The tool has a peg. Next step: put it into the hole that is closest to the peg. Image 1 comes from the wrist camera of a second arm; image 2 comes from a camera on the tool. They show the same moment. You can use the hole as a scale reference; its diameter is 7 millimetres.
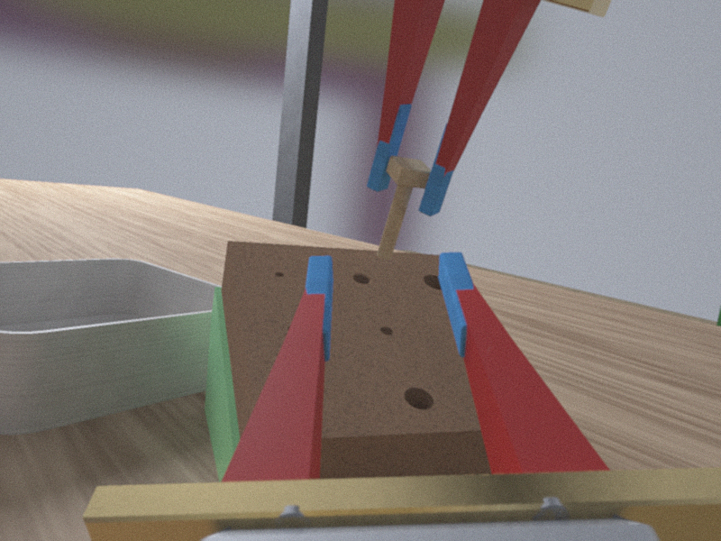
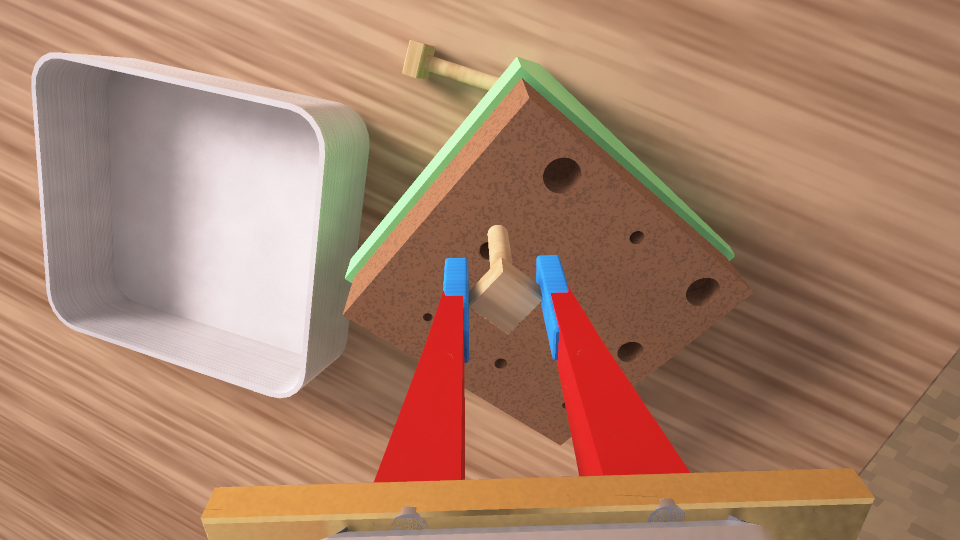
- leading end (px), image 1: (384, 256)
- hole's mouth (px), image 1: (361, 278)
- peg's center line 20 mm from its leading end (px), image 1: (397, 212)
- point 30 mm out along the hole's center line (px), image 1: (379, 213)
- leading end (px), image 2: (497, 234)
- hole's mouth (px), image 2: (490, 251)
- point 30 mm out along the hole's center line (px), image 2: (494, 302)
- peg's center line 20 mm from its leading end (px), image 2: (501, 264)
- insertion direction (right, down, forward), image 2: [-0.02, -0.52, 0.85]
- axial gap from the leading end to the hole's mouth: 8.2 mm
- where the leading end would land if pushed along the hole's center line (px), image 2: (496, 222)
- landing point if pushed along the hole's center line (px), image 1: (379, 272)

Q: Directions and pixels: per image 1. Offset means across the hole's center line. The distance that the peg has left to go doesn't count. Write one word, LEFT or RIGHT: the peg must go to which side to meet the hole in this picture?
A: LEFT

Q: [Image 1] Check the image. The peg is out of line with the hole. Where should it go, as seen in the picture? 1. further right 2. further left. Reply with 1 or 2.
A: 2

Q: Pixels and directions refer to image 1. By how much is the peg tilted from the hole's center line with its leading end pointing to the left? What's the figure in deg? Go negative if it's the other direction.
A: 0.7

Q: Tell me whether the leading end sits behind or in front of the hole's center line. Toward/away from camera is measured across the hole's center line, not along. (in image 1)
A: behind

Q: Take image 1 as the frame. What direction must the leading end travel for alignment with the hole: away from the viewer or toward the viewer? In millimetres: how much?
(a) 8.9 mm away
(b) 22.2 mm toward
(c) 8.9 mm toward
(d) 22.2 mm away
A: c

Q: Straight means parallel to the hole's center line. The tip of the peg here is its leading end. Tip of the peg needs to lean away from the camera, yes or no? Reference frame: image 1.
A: Yes

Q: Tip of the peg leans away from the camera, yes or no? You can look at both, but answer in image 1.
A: No

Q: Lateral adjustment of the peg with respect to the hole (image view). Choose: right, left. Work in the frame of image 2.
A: Left

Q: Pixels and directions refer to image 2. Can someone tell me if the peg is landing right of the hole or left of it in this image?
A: It's landing right of it.
